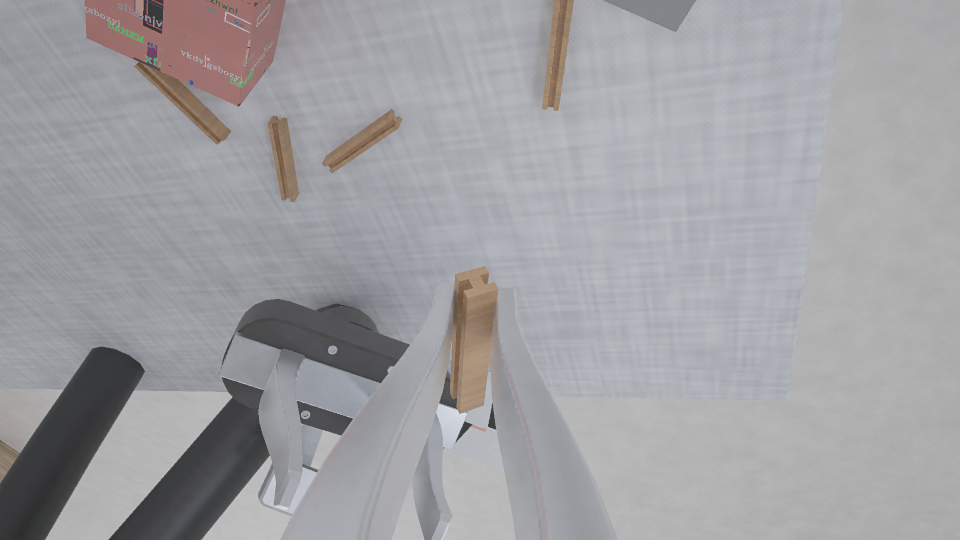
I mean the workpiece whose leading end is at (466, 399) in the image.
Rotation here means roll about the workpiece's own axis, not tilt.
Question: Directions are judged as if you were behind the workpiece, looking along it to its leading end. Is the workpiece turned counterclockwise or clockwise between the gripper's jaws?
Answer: Counterclockwise
